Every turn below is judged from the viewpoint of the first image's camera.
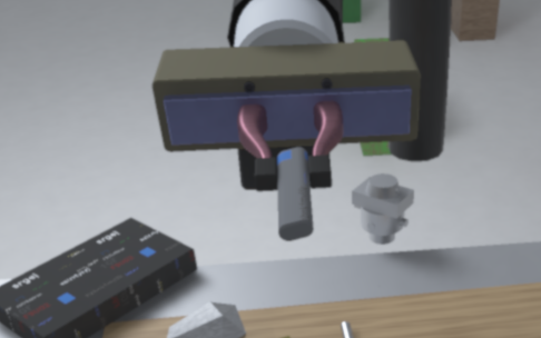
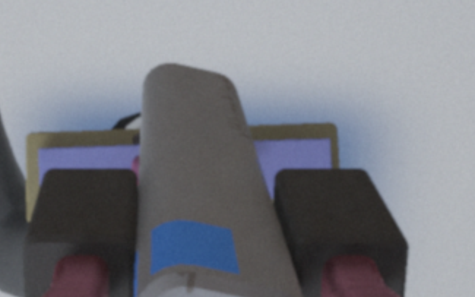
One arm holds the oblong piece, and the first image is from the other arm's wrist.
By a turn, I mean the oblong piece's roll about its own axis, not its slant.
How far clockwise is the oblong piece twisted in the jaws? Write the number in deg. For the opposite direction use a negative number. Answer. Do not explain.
-12.9
